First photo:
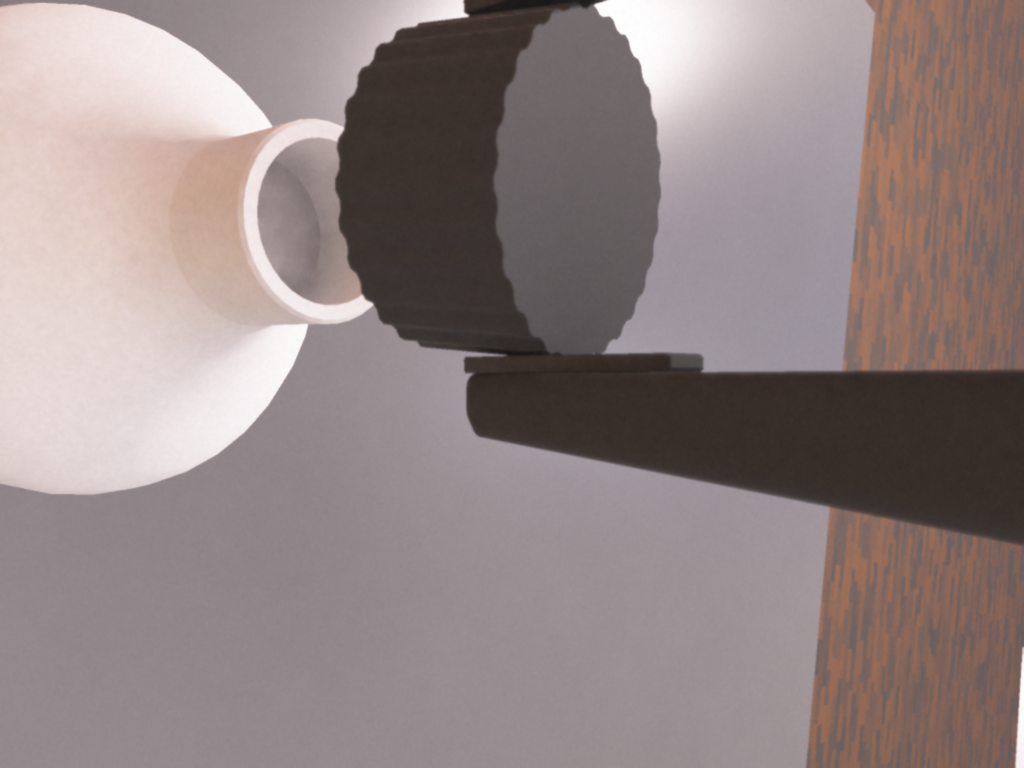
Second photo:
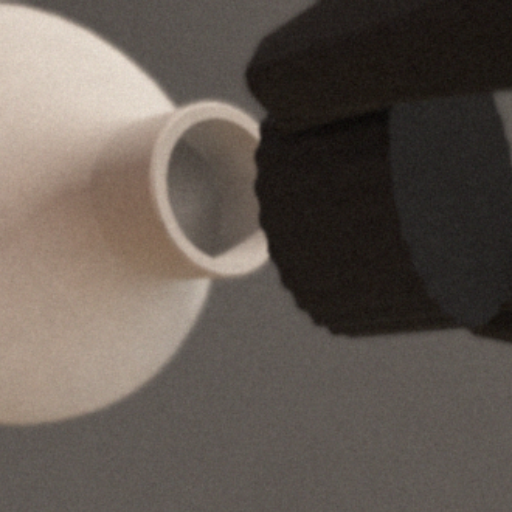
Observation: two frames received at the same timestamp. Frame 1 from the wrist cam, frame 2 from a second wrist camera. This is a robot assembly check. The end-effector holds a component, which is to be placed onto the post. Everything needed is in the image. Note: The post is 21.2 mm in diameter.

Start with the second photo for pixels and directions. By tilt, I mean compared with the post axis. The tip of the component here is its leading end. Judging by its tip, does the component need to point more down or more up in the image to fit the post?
up
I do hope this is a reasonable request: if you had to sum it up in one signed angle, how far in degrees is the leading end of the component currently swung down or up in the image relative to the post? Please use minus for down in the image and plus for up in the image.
-3°
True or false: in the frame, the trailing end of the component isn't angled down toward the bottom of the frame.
True
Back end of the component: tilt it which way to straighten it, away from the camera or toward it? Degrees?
Toward the camera, 9°
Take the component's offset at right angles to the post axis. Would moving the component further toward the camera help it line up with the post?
No
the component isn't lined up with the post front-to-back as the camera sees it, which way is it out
forward, toward the camera
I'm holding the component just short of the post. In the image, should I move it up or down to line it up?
up
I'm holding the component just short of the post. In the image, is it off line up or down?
down
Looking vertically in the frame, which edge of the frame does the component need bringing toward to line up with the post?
The top edge
